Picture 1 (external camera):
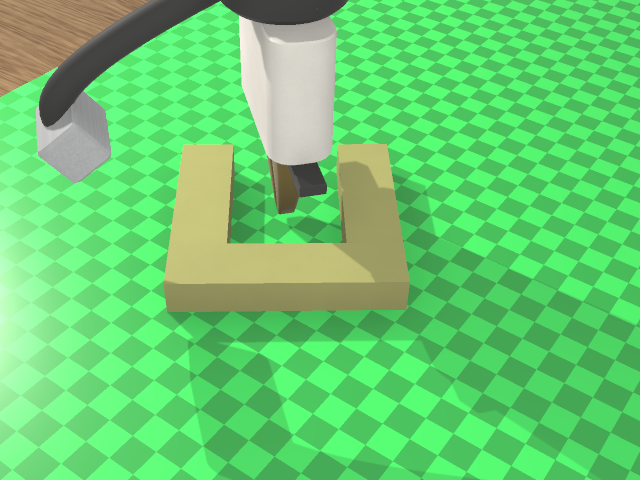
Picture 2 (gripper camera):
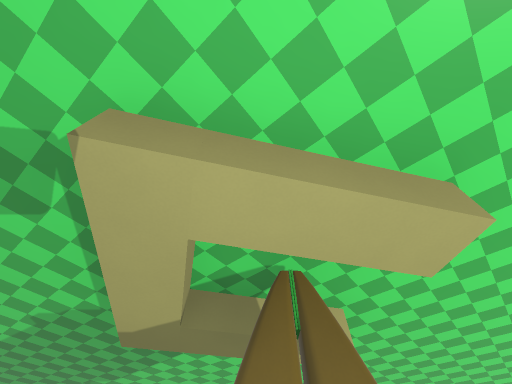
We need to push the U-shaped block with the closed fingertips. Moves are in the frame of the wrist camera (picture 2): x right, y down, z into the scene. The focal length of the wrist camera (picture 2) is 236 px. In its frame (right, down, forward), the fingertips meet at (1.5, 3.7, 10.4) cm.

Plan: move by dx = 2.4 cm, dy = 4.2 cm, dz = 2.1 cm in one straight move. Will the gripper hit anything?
Yes.
